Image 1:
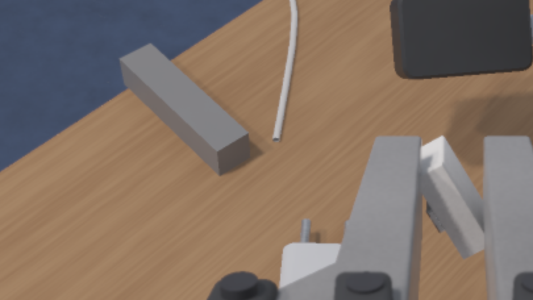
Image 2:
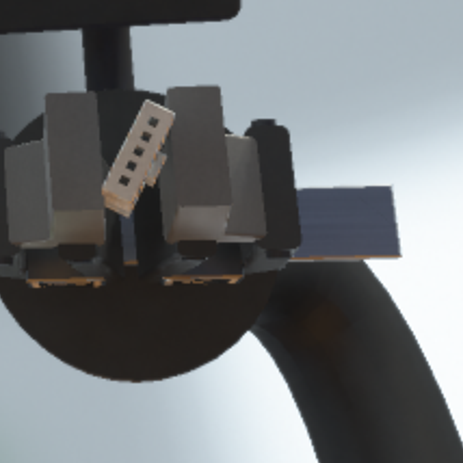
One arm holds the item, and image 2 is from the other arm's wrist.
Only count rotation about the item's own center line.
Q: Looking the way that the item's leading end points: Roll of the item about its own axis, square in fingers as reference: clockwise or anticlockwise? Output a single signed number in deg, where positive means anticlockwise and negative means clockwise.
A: 30
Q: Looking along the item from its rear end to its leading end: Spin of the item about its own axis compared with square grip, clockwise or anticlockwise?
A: anticlockwise
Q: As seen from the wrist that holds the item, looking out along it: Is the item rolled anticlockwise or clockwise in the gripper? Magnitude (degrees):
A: anticlockwise, 30 degrees
